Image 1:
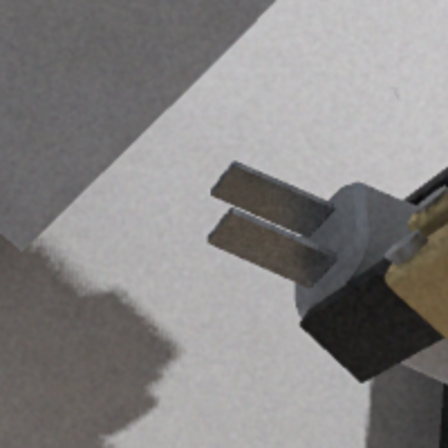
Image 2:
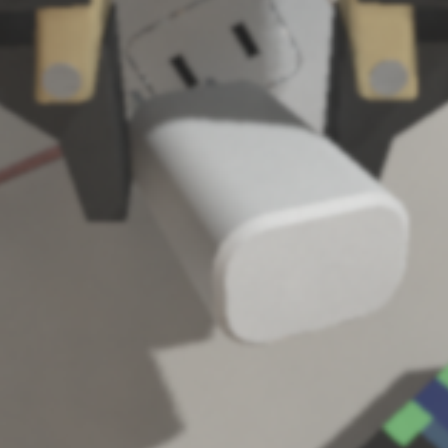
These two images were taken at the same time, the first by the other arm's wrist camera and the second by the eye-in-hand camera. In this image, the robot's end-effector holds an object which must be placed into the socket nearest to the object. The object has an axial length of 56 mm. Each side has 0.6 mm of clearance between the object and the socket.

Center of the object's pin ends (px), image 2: [171, 101]
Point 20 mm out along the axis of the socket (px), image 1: [262, 197]
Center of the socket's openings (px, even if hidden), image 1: [154, 112]
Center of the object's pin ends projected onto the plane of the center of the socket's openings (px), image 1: [135, 134]
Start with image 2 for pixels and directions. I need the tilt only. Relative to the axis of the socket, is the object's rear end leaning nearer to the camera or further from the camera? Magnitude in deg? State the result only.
Nearer, 7.7°
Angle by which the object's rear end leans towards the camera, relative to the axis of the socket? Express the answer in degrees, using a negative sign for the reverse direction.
7.7
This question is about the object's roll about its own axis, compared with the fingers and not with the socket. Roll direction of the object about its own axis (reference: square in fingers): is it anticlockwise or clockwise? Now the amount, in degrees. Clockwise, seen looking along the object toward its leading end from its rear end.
Anticlockwise, 2.0°
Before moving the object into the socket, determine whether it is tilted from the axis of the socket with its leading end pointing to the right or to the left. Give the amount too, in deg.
Left, 15.4°
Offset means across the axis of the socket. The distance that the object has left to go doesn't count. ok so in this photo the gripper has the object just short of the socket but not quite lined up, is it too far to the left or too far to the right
too far to the left
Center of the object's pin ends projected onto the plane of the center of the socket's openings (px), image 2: [169, 60]
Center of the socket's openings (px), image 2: [214, 56]
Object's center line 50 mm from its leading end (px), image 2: [297, 249]
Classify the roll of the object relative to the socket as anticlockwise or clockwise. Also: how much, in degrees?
Clockwise, 27.4°
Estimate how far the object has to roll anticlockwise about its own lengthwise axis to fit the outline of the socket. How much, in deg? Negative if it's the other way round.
27.4
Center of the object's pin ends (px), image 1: [219, 200]
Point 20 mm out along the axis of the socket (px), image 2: [224, 110]
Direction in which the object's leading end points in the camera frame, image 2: [-0.32, -0.50, 0.80]
